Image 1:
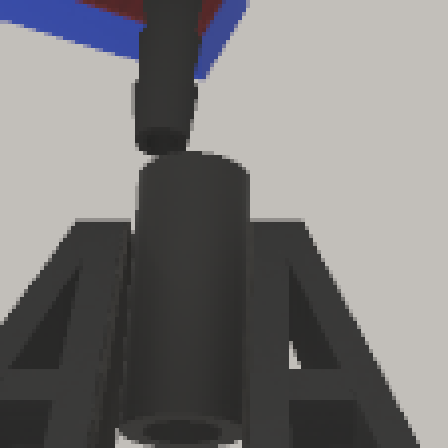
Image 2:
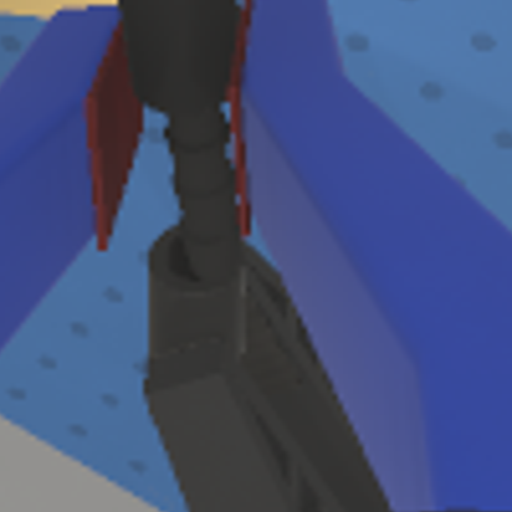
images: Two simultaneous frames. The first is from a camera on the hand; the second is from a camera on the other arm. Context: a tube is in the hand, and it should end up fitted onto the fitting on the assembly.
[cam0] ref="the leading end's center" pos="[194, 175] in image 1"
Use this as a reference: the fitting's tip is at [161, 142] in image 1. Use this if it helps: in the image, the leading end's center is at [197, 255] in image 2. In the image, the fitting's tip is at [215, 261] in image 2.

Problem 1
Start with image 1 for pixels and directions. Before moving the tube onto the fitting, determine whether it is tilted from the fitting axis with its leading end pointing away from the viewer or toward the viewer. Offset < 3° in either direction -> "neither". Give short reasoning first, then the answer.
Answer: If it were straight, the tube would be seen about 57° from end-on
It's seen about 64° from end-on
Its rear end leans 64 - 57 = 7° away from the viewer, so its leading end points toward the viewer
Answer: Toward
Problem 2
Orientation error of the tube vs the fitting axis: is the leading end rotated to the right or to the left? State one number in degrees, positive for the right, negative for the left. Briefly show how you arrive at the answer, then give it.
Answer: Leading end at [194, 175]
20 mm back along its center line: [185, 365]
If it were straight, that would be at [184, 355]
The difference has a component of 2.0 px to the right
At about 10.49 px/mm, that's 2.0 / 10.49 = 0.2 mm
Its rear end leans asin(0.2 / 20) = 1° that way, so its leading end points to the left
Answer: -1
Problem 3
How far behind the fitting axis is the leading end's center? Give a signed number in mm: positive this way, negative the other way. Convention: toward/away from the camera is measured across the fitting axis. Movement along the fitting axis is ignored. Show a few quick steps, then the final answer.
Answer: Image 1: leading end at [194, 175], fitting at [161, 142]
Image 2: leading end at [197, 255], fitting at [215, 261]
Let g be the gap along the axis, d the offset away from image 1's camera, and s the offset to the right in image 1
s ≈ 3.7 mm
In image 1 it looks 3.3 mm out along the axis: 0.82 g + 0.57 d - 0.01 s = 3.3
In image 2 it looks -2.1 mm across the axis (right is positive): -1.0 d + 0.04 s = -2.1
Solving: g = 2.5 mm, d = 2.2 mm
Answer: 2.2
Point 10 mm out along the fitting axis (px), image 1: [155, 225]
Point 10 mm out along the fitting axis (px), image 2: [224, 319]
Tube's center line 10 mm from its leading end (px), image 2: [195, 312]
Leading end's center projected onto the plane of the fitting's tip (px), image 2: [195, 240]
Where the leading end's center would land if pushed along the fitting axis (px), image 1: [195, 156]
